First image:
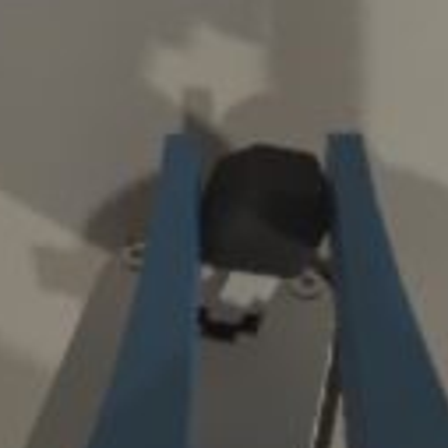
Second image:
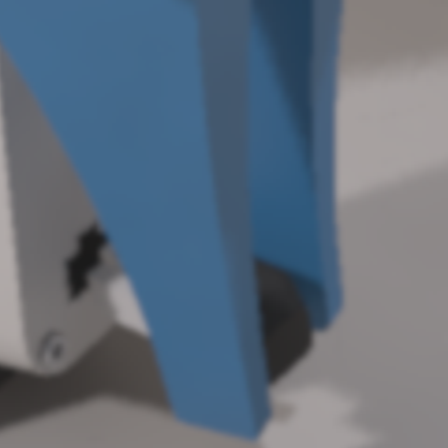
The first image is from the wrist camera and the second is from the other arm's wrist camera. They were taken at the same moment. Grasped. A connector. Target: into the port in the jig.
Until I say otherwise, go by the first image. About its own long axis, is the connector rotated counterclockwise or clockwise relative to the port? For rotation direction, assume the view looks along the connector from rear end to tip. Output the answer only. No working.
counterclockwise
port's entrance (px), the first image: (223, 311)
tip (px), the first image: (223, 294)
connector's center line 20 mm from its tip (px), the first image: (259, 221)
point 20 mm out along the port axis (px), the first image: (223, 236)
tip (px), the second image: (119, 269)
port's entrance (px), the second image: (90, 263)
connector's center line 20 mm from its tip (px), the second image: (220, 316)
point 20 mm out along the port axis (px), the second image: (211, 290)
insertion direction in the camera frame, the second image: [-0.90, -0.15, 0.40]
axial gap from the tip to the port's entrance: 4.9 mm
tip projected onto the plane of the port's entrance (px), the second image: (90, 263)
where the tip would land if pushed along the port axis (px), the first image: (223, 311)
